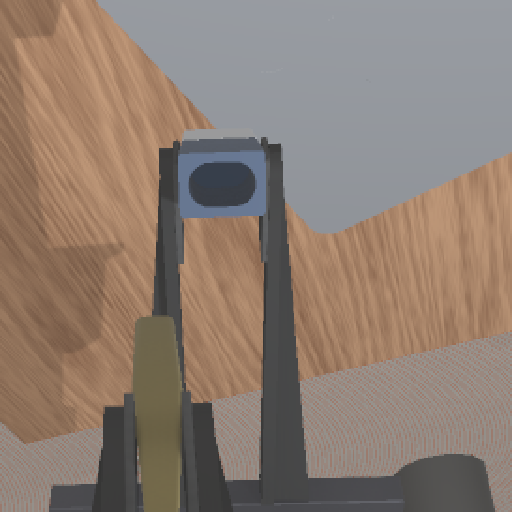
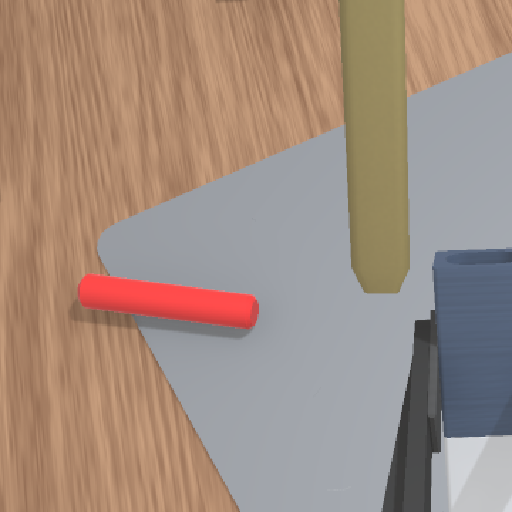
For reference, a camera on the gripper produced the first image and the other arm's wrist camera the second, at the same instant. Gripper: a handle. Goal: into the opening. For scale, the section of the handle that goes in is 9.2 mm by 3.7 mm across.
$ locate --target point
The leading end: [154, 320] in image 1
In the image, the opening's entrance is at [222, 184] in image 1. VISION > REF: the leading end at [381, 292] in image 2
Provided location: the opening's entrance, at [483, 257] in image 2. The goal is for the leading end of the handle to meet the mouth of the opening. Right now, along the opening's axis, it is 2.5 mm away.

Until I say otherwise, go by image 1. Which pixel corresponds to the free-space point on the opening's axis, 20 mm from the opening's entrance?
[223, 197]
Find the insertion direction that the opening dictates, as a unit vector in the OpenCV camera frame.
[0.03, -0.38, 0.92]
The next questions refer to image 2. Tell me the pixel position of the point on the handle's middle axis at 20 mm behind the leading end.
[377, 163]
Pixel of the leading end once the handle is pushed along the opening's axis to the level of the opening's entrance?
[382, 306]
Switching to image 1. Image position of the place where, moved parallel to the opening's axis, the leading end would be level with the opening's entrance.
[155, 318]
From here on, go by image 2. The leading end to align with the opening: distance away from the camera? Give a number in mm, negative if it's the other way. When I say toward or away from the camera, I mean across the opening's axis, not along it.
29.2
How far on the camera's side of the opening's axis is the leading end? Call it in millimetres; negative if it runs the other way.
29.2
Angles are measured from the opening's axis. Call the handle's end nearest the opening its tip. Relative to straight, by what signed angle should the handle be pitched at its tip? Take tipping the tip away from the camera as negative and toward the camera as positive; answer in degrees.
-2°
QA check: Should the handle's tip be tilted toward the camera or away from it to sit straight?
The tip should be tilted 2° away from the camera.
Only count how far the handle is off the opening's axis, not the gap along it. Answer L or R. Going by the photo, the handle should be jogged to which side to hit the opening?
R
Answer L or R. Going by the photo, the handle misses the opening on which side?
L
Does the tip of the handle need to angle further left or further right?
Further right
